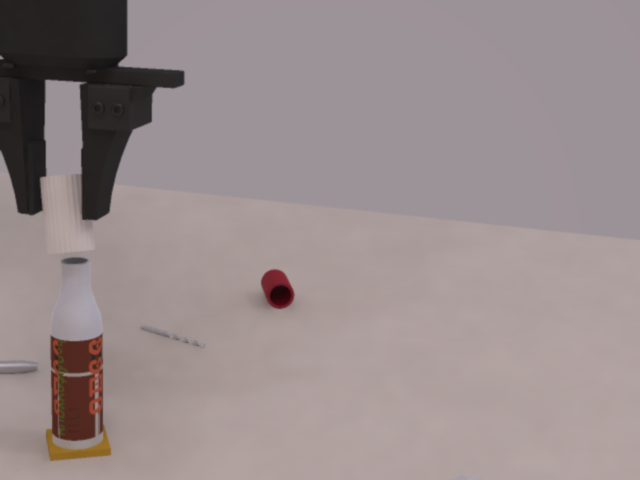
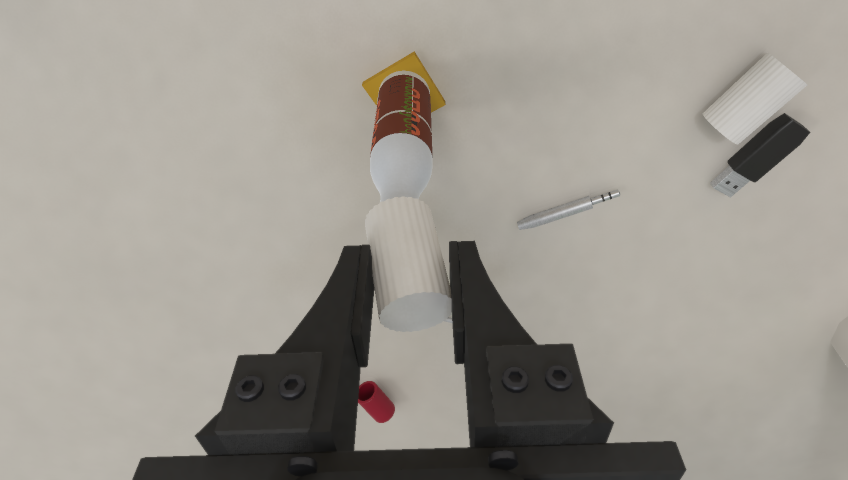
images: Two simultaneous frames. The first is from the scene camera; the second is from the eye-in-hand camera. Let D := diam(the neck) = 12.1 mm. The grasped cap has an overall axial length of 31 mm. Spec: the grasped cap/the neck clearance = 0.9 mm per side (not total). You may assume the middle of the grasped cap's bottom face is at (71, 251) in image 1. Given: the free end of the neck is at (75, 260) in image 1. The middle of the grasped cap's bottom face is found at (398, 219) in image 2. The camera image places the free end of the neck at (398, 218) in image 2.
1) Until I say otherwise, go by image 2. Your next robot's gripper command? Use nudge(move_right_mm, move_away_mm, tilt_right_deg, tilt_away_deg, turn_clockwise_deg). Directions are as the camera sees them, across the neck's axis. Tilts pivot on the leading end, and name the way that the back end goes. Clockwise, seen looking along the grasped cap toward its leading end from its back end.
nudge(0.1, 3.6, -11, -10, 0)
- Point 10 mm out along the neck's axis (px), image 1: (75, 237)
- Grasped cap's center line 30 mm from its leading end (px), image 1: (64, 179)
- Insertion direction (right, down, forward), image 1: [-0.04, 0.97, 0.25]
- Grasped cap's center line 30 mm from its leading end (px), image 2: (416, 308)
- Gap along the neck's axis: 5 mm
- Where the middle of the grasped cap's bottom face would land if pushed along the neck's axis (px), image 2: (398, 209)
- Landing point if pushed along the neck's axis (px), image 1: (71, 262)
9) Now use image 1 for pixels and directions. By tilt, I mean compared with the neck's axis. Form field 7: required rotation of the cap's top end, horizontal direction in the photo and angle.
Right, 5°
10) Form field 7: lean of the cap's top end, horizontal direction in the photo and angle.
Left, 5°
